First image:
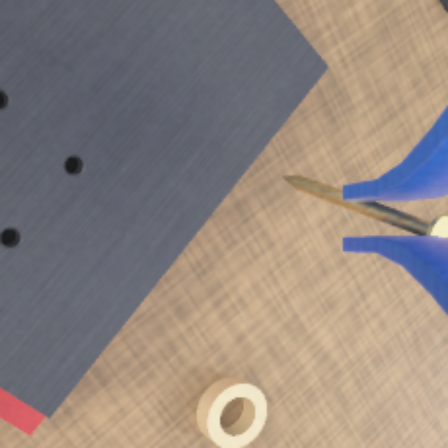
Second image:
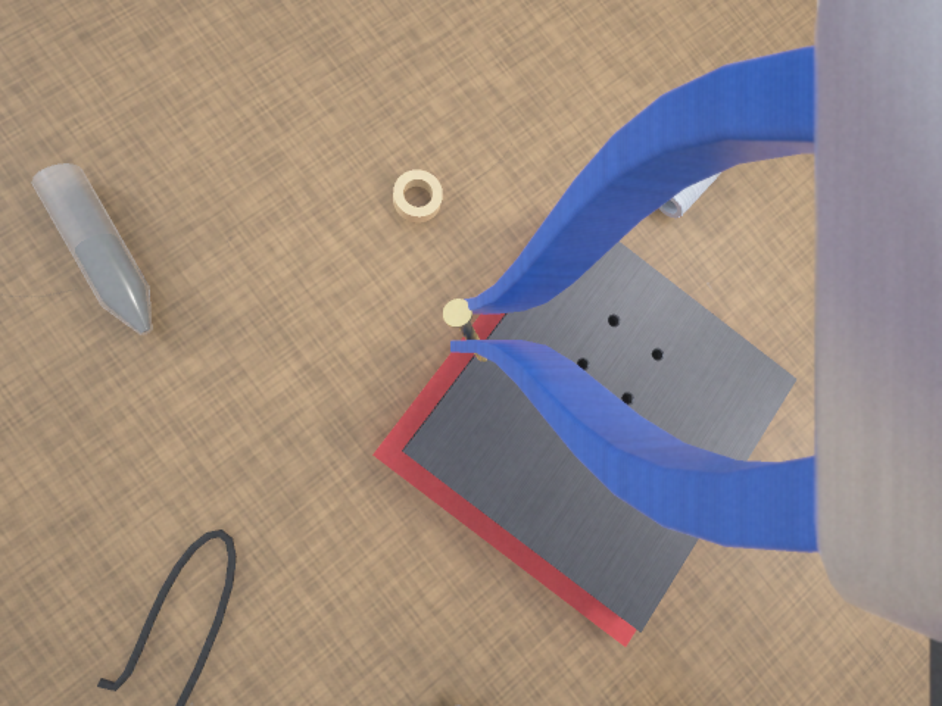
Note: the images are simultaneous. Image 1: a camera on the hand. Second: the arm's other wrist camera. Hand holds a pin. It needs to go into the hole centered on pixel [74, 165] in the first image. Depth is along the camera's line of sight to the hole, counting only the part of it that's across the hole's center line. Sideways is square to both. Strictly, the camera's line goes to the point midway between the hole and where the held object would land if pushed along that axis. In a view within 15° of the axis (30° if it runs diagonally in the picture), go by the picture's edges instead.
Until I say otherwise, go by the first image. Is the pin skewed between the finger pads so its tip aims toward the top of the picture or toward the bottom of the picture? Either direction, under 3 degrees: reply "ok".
Up

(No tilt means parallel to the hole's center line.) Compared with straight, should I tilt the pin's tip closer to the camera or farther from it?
Farther from the camera.

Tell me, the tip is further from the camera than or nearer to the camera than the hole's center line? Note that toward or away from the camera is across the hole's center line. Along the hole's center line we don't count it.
Further

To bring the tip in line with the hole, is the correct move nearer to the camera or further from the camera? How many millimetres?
38 mm nearer

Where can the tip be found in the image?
[282, 176]

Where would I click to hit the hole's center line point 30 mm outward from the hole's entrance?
[129, 177]

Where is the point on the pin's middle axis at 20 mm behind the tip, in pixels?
[355, 203]

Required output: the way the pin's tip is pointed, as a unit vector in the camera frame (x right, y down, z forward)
[-0.80, -0.32, 0.51]

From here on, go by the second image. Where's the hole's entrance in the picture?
[583, 364]

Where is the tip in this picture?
[485, 360]

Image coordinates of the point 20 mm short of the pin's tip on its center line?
[473, 339]

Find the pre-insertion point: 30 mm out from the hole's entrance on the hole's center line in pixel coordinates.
[615, 352]

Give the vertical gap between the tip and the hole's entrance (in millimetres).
21

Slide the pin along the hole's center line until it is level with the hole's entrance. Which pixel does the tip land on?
[474, 368]

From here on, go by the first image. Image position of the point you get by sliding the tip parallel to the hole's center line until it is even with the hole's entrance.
[236, 169]
